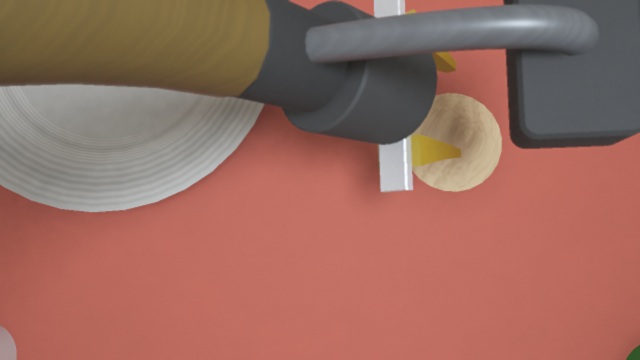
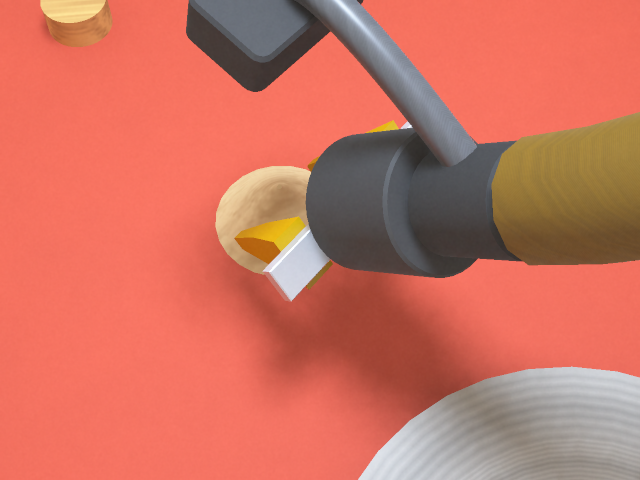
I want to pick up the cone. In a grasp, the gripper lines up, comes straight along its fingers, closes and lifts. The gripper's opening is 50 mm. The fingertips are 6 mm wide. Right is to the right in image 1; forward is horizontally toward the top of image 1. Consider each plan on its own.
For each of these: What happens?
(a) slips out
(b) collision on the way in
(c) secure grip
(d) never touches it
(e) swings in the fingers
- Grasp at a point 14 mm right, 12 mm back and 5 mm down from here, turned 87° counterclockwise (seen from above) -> d
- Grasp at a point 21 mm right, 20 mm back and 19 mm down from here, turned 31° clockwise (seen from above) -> a
